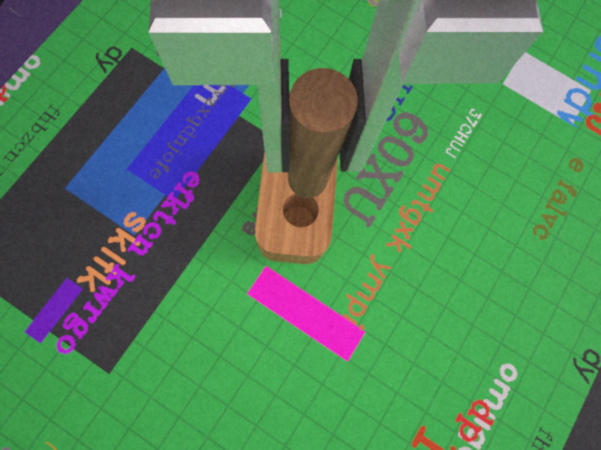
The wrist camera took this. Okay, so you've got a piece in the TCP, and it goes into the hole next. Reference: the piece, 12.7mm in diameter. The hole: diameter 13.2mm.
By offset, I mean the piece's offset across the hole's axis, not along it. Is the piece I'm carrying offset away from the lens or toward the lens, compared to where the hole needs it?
It's offset away from the lens.

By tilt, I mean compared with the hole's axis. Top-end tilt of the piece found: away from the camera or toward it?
The top end is tilted 4° toward the camera.

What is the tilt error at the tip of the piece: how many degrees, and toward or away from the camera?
4° away from the camera

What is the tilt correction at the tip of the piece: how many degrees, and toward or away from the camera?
4° toward the camera
